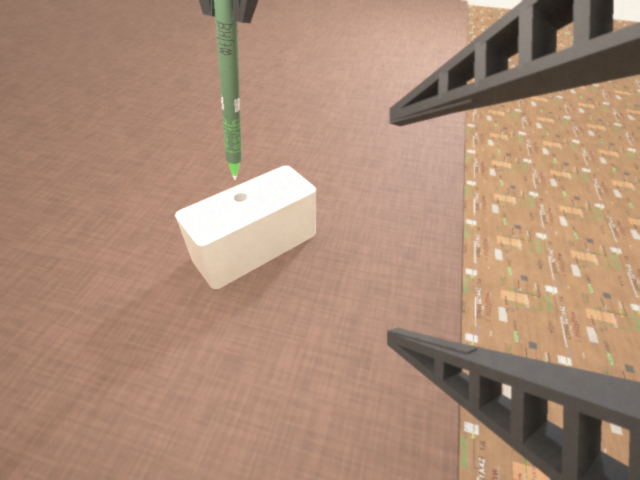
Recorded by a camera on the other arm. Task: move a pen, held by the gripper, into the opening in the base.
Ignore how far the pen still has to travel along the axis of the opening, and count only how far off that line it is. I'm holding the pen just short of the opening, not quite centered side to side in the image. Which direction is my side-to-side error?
Leftward.

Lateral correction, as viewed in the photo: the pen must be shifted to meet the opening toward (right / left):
Right

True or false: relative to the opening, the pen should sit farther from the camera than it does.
True

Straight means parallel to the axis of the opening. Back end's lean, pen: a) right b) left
a

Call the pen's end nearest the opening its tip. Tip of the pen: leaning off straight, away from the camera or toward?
Away

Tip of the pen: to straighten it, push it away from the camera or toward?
Toward
